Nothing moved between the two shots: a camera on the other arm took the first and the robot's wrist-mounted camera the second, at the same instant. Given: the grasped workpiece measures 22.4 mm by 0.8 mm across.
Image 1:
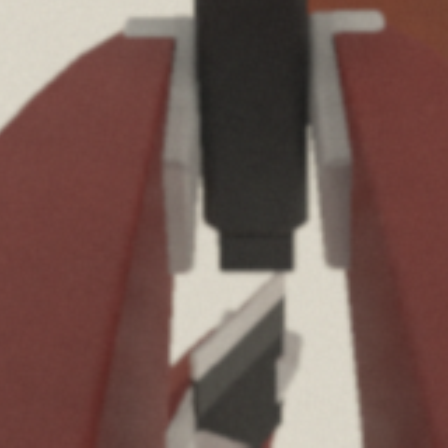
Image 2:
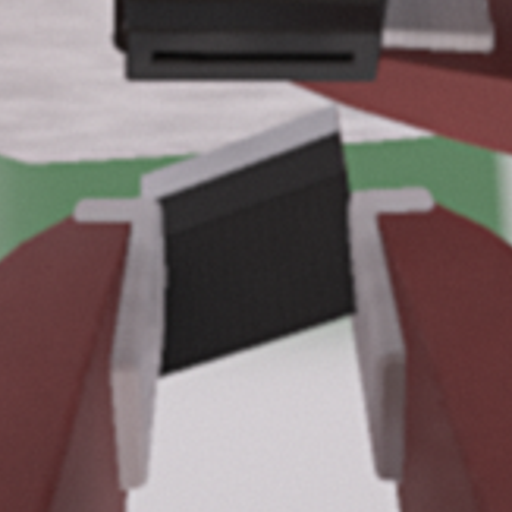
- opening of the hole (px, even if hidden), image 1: (259, 207)
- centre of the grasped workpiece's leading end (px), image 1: (241, 308)
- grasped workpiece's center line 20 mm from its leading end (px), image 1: (242, 427)
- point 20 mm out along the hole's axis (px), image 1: (262, 342)
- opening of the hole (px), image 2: (253, 58)
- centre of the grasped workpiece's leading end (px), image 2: (237, 143)
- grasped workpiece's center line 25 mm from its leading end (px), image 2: (253, 329)
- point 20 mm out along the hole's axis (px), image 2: (265, 183)
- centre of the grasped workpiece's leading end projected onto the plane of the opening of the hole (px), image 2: (229, 40)
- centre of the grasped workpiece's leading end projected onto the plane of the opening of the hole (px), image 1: (237, 195)
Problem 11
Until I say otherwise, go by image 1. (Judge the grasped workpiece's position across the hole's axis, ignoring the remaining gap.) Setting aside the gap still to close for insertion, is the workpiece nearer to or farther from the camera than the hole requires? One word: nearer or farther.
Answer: farther
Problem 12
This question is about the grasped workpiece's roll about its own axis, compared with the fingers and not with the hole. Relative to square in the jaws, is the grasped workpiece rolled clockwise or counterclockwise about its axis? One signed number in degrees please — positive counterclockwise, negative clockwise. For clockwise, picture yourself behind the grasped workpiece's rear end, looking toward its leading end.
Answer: 23
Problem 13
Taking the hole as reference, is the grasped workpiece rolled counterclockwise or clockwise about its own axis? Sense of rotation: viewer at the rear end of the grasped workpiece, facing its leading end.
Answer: counterclockwise
